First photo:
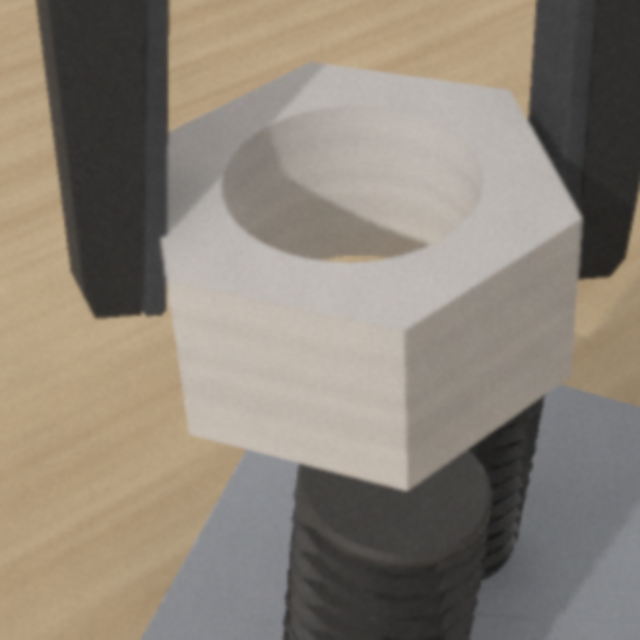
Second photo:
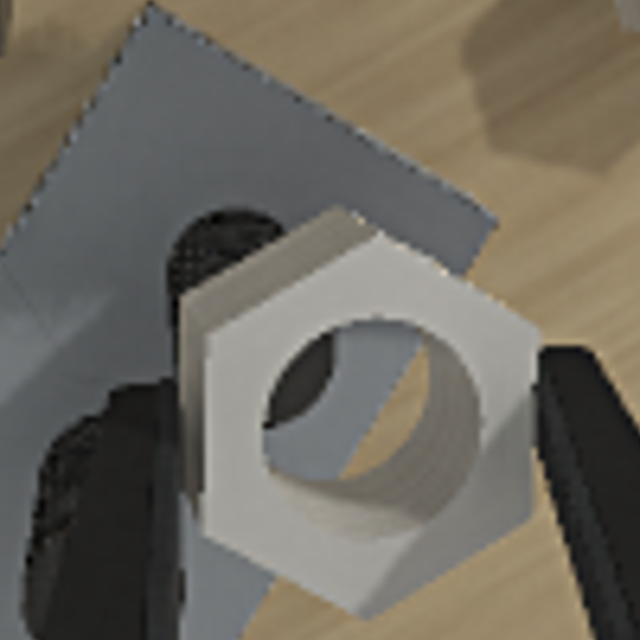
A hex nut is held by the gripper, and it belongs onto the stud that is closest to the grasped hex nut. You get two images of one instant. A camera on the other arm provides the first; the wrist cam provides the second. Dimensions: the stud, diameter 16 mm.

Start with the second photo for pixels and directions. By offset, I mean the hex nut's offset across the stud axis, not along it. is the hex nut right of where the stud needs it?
yes
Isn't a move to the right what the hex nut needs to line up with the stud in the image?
No
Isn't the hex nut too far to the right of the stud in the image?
Yes
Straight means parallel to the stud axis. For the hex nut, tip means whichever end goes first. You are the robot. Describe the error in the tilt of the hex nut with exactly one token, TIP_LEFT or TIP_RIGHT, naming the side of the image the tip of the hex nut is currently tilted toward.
TIP_LEFT
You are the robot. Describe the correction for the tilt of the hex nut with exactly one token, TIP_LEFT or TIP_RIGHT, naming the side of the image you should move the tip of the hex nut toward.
TIP_RIGHT
